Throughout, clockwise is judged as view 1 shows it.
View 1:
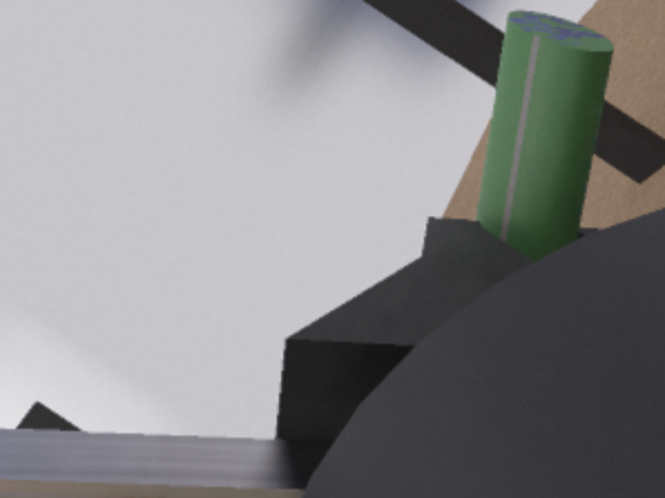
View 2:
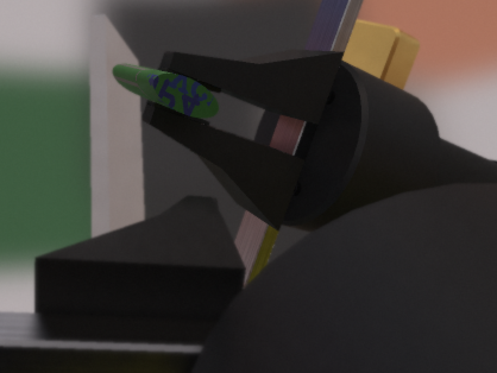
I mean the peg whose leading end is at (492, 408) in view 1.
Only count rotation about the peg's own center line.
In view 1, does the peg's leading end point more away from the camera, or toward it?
Away
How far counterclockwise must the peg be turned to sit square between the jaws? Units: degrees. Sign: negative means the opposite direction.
-6
